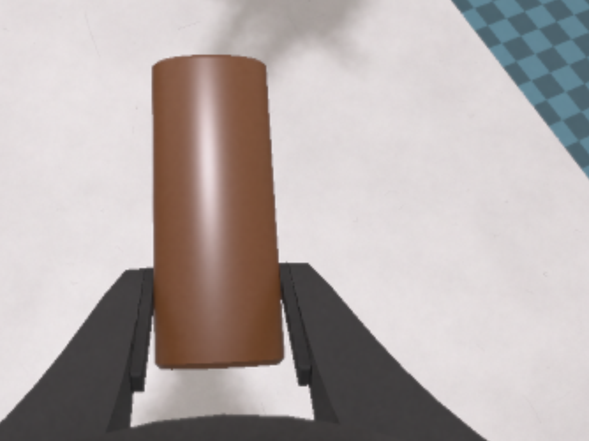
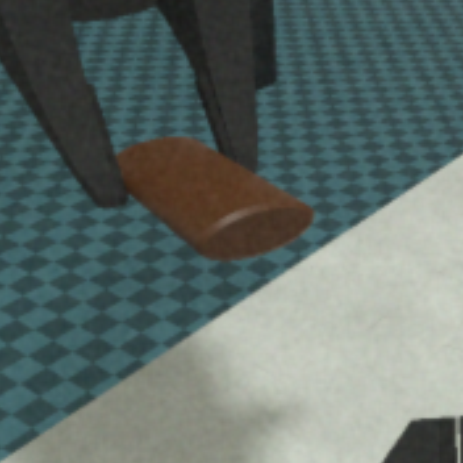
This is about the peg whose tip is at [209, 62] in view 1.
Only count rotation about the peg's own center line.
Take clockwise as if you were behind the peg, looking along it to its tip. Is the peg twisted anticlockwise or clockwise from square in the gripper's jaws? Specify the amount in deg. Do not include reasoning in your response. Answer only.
5° clockwise

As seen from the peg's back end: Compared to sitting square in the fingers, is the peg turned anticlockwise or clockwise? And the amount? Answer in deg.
5° clockwise

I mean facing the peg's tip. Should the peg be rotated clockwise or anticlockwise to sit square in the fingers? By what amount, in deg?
5° clockwise

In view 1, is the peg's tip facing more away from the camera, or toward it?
away
